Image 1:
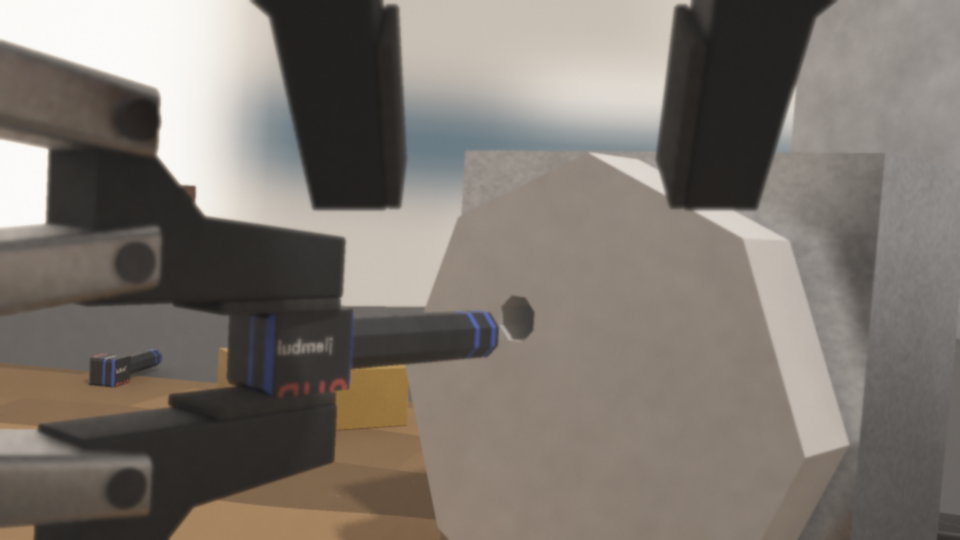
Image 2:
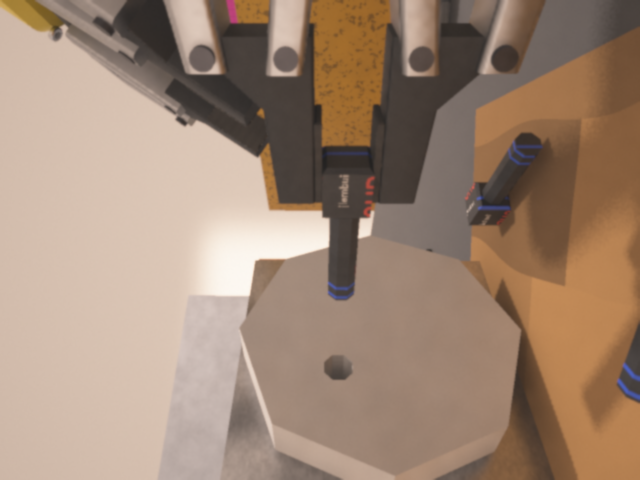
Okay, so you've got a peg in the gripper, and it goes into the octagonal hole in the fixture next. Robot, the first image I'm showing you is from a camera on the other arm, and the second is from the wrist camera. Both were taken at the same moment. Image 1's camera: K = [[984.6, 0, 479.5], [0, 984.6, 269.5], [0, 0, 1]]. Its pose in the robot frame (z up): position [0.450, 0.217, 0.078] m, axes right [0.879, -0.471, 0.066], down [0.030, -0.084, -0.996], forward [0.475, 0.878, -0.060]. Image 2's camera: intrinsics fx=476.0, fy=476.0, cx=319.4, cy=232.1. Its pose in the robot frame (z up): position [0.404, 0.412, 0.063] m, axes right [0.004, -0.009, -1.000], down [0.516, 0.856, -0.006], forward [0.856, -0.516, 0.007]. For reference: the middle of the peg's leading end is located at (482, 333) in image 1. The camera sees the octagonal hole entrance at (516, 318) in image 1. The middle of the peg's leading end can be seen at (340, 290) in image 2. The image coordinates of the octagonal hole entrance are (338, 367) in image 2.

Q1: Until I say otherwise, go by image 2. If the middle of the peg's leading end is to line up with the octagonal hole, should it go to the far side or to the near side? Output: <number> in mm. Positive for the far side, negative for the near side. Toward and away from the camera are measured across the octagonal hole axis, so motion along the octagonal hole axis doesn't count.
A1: -11.2
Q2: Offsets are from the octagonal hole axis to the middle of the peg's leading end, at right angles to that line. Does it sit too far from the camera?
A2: Yes.
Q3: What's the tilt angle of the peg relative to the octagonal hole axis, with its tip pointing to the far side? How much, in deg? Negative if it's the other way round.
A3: 0
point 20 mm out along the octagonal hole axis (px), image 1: (438, 322)
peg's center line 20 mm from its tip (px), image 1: (387, 339)
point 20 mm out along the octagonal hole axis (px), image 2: (340, 324)
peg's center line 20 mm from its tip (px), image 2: (343, 237)
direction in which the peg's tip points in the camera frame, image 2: [0.00, 0.75, 0.67]
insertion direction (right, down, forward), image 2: [0.00, 0.75, 0.66]
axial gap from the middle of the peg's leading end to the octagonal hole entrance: 20.8 mm
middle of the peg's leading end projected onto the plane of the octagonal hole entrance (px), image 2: (338, 335)
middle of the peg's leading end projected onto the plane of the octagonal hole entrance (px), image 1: (563, 328)
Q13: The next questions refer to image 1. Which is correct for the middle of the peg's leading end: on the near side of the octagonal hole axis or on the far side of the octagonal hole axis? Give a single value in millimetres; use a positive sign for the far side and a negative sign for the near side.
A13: -11.0
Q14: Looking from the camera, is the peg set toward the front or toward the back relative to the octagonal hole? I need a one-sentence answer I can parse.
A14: It is set toward the front.
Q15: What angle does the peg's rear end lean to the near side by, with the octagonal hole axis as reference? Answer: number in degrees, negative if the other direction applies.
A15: -1
